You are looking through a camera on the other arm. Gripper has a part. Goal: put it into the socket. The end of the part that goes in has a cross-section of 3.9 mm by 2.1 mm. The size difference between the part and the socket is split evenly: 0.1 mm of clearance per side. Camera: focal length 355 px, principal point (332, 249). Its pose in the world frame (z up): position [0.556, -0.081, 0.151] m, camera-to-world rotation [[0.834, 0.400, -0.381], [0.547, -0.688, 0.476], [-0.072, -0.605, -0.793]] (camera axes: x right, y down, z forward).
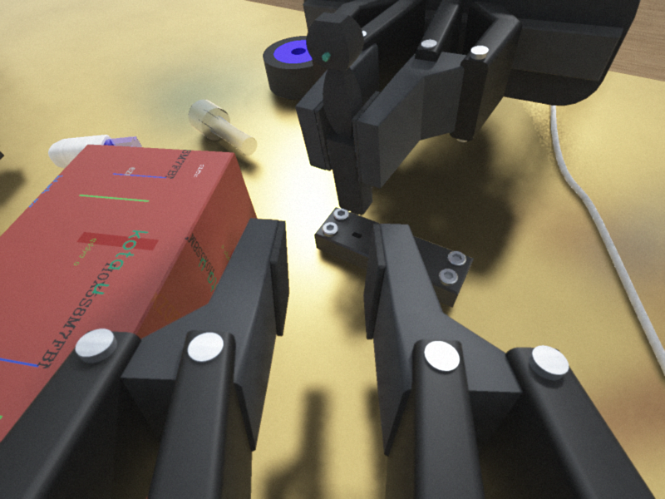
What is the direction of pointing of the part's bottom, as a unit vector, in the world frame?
[0.04, 0.07, -1.00]
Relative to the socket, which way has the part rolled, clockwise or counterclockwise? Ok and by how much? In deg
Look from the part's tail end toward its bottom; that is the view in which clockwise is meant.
Can't tell exactly from this view: probably between 19.0° clockwise and 13.0° counterclockwise. I'd look again from closer, or from another side.
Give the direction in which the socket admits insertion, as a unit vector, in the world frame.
[0.00, 0.00, -1.00]
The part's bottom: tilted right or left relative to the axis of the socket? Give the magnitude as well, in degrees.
3.9° right
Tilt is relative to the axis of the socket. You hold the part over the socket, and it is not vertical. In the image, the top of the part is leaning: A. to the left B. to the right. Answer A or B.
A
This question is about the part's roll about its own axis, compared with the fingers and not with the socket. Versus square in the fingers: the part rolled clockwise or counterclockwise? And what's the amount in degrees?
Unclear from this view: probably between 22.0° clockwise and 10.0° counterclockwise. A closer look or another angle would help.
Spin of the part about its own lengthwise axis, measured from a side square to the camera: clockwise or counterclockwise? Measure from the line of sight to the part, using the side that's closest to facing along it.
clockwise
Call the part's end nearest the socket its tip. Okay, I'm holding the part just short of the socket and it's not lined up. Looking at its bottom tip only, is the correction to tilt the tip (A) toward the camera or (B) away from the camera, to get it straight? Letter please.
A
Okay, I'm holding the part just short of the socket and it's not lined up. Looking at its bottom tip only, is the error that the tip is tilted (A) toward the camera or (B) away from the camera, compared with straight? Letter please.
B
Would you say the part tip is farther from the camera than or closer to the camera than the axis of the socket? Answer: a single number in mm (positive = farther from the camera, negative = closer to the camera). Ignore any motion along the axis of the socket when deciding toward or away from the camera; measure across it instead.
2.1
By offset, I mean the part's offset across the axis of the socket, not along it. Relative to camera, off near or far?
Far
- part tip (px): (356, 212)
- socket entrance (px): (356, 235)
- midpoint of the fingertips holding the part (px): (339, 148)
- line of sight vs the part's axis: 41.2°
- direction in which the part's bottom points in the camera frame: [0.14, 0.57, 0.81]
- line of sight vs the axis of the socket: 39.6°
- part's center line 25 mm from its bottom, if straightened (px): (355, 160)
